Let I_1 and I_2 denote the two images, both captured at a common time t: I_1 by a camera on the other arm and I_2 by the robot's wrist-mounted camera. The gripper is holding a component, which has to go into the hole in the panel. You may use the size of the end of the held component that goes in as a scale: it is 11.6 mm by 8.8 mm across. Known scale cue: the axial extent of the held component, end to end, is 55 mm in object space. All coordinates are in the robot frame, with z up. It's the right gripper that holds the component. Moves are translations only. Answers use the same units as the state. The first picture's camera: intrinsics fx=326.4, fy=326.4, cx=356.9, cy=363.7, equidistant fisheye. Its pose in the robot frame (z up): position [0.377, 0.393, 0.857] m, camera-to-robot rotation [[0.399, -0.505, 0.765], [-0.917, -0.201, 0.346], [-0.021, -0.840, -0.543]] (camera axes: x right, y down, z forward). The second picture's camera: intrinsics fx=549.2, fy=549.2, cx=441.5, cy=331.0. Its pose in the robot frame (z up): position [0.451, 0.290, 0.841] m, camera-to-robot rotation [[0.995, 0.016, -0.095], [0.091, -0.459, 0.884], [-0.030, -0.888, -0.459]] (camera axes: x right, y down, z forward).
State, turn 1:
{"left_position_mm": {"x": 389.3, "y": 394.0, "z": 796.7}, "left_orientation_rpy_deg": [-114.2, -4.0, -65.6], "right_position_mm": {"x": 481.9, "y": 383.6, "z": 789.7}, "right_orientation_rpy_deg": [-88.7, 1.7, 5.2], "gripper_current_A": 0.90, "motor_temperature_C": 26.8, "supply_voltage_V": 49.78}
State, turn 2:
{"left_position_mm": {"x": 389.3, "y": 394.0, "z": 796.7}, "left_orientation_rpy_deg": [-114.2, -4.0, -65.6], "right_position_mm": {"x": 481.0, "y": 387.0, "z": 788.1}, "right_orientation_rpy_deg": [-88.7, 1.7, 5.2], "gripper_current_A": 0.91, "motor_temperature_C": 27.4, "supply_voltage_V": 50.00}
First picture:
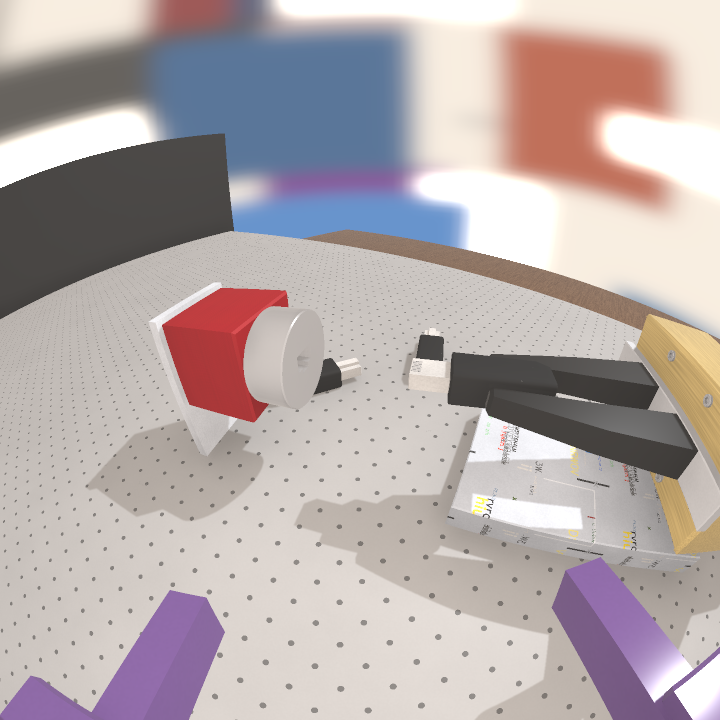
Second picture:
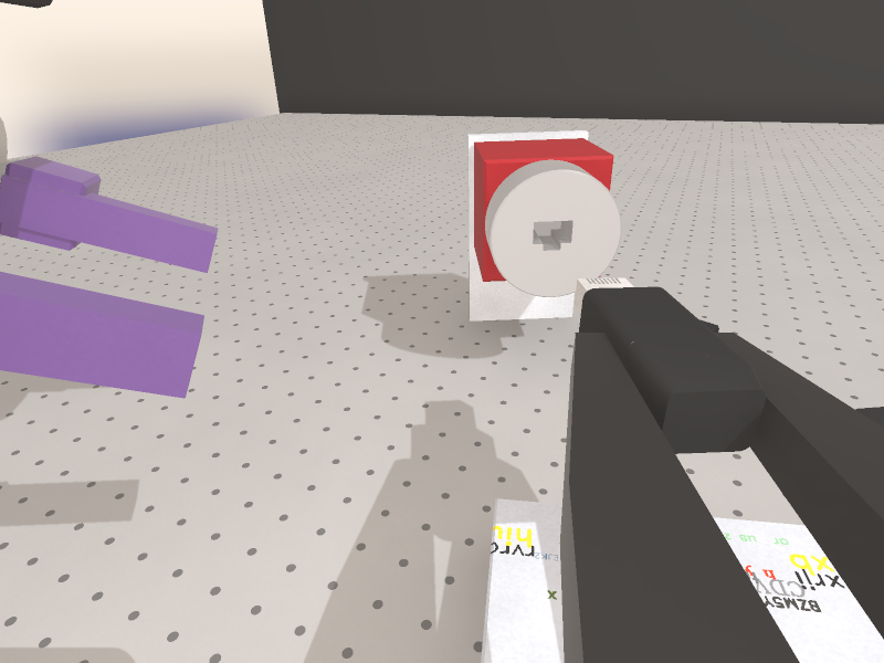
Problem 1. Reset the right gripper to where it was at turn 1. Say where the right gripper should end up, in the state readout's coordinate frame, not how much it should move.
{"x": 481.9, "y": 383.6, "z": 789.7}
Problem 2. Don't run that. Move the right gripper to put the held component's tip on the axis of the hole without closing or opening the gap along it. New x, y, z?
{"x": 478.4, "y": 386.7, "z": 789.8}
